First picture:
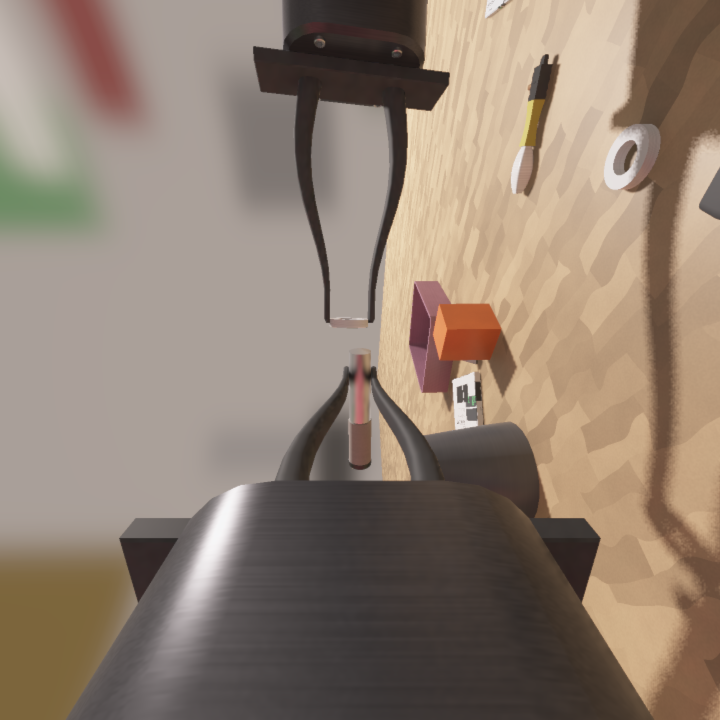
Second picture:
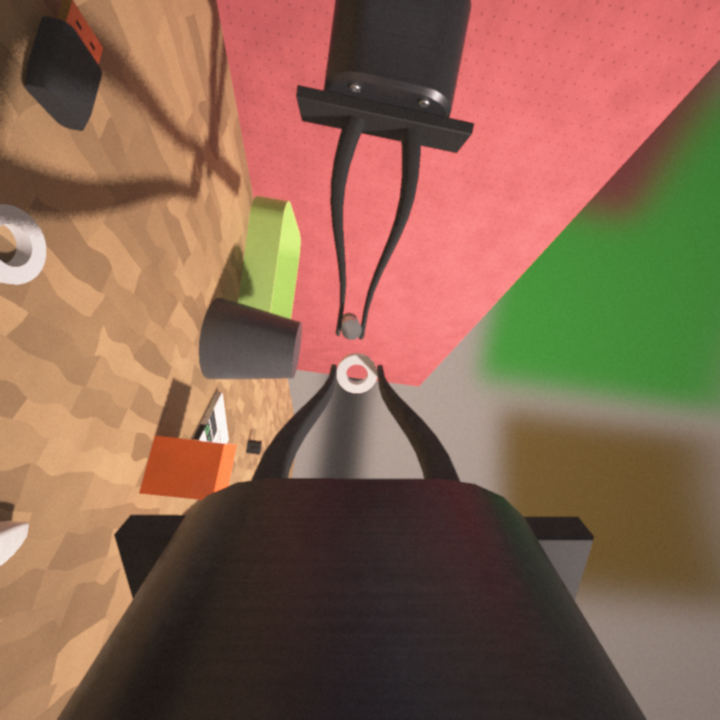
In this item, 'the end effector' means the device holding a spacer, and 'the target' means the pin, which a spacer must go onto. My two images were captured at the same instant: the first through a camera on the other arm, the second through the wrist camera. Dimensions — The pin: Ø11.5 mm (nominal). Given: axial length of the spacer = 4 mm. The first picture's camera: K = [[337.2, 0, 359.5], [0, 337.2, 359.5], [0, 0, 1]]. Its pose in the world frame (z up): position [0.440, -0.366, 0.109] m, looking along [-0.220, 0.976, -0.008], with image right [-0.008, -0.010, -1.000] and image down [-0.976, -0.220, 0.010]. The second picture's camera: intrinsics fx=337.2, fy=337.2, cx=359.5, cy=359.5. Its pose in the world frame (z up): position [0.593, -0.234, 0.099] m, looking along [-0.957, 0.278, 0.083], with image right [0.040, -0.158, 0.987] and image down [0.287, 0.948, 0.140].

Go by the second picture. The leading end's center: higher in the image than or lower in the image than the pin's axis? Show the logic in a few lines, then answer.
Leading end at [356, 371], pin at [351, 329]
Gap along the axis ≈ 7.9 mm
Pushed straight on, it lands at [356, 368]
Its miss has a component of 38.7 px toward the bottom of the picture
Scale that way ≈ 1.74 px/mm
Offset = 38.7 / 1.74 = 22.2 mm
So: lower
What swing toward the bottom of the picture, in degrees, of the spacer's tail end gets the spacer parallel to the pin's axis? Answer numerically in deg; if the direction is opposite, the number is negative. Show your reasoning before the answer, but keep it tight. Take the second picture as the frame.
Leading end at [356, 371]
10 mm back along its center line: [356, 378]
If it were straight, that would be at [357, 375]
The difference has a component of 2.7 px toward the bottom of the picture
At about 1.86 px/mm, that's 2.7 / 1.86 = 1.5 mm
Its tail end leans asin(1.5 / 10) = 9° that way, so its leading end points toward the top of the picture
So: -9
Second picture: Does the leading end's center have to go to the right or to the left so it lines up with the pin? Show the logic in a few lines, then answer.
Leading end at [356, 371], pin at [351, 329]
Gap along the axis ≈ 7.9 mm
Pushed straight on, it lands at [356, 368]
Its miss has a component of 4.9 px to the right
Scale that way ≈ 1.76 px/mm
Offset = 4.9 / 1.76 = 2.8 mm
So: left
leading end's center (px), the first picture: [348, 326]
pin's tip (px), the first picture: [360, 351]
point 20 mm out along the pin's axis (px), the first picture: [360, 312]
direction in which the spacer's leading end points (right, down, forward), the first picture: [-0.02, 0.98, 0.18]
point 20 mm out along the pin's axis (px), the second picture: [352, 333]
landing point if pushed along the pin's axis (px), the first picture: [348, 340]
